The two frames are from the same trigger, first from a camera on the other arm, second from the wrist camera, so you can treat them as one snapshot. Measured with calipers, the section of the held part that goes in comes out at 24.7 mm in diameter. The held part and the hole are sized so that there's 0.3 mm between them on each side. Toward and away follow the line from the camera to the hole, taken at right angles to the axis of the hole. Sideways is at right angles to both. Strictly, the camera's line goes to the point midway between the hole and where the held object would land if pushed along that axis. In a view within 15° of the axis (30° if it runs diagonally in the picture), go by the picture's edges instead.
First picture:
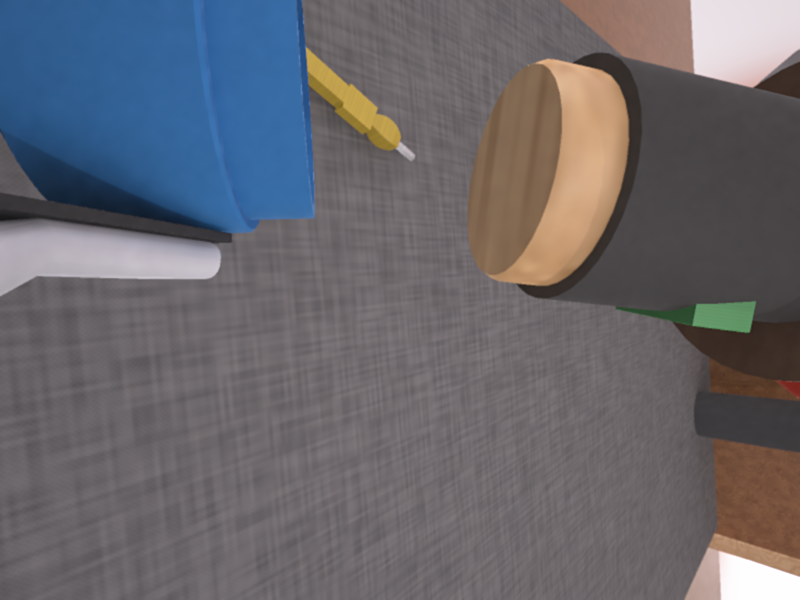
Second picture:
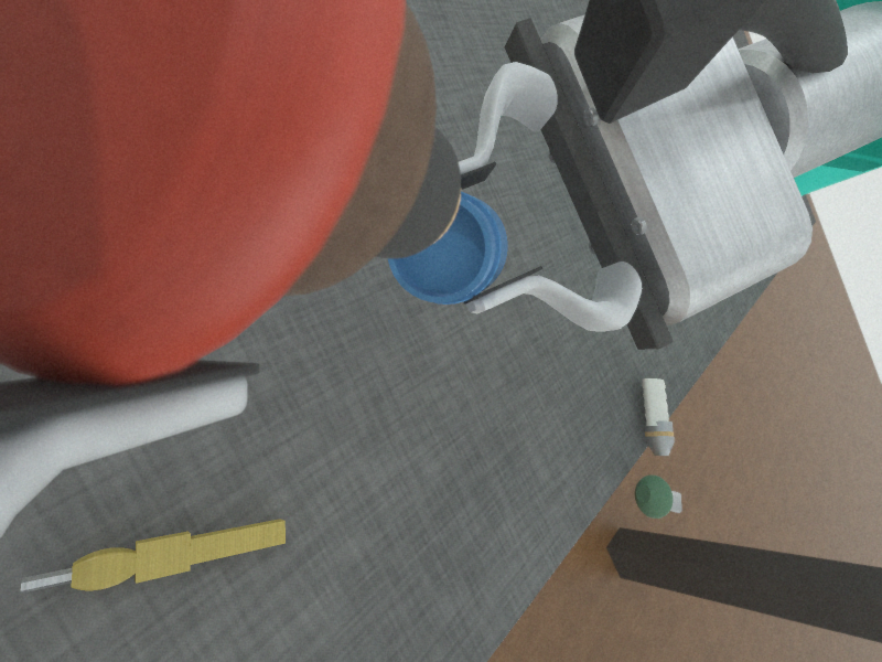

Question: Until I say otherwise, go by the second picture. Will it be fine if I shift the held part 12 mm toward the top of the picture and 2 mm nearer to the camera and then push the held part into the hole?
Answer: Not yet. That move goes the wrong way. Swing the held part's back end 6 degrees toward the bottom of the picture and 6 degrees nearer to the camera, pivoting on its tip. Move the held part 12 mm toward the bottom of the picture and 2 mm nearer to the camera. Then guide it straight in.
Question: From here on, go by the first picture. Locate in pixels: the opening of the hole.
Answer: (306, 96)
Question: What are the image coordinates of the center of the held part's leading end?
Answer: (504, 175)
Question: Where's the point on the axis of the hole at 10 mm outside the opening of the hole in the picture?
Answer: (389, 97)
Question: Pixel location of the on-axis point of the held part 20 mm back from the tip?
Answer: (650, 200)
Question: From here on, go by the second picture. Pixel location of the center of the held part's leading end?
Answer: (407, 195)
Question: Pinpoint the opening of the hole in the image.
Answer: (437, 248)
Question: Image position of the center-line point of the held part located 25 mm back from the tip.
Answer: (344, 162)
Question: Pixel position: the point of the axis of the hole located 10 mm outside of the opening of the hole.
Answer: (426, 249)
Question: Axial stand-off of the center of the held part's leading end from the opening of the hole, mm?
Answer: 22 mm
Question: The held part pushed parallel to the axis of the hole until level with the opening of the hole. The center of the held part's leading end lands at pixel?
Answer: (435, 202)
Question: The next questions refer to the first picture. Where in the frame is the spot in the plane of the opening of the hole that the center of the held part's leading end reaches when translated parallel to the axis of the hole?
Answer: (309, 177)
